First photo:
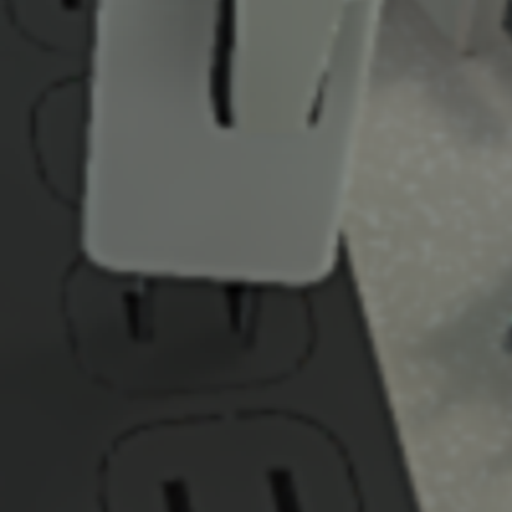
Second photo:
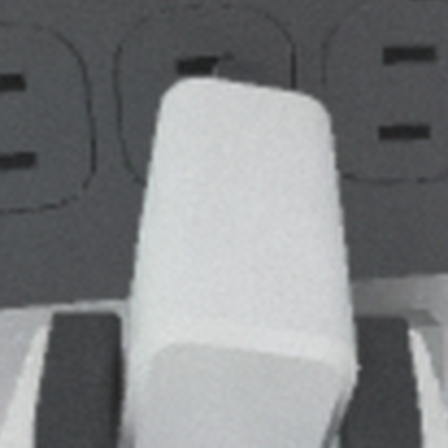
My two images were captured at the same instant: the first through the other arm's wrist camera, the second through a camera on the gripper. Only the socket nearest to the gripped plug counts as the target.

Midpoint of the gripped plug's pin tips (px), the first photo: (195, 330)
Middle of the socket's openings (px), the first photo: (189, 310)
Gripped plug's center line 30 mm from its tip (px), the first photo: (217, 152)
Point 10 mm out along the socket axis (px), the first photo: (196, 260)
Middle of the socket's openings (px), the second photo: (207, 106)
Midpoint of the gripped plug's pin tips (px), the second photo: (231, 105)
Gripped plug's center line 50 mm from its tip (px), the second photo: (228, 352)
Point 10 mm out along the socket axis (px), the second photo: (212, 144)
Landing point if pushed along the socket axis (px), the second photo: (231, 103)
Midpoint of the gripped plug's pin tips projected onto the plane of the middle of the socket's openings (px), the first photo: (195, 332)
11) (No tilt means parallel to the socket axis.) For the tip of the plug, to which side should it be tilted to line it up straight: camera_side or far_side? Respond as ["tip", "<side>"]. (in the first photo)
["tip", "far_side"]
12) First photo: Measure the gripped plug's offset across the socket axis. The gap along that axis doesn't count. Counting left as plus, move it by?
1.2 mm
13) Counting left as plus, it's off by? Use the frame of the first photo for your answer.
-1.2 mm
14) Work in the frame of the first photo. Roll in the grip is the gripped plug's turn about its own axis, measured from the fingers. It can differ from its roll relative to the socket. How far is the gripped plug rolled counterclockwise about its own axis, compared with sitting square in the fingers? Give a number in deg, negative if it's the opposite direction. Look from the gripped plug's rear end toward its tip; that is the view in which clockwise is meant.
-10
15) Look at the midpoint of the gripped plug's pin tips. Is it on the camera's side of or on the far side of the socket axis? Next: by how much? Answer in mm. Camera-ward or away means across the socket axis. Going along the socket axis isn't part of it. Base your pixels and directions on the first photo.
Camera's side, 3.2 mm
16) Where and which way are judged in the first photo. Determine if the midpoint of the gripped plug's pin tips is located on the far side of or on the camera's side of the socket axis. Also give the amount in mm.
Camera's side, 3.2 mm
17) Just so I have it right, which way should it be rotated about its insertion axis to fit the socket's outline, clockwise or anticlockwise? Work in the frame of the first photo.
Anticlockwise
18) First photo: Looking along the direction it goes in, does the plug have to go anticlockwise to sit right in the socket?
Yes
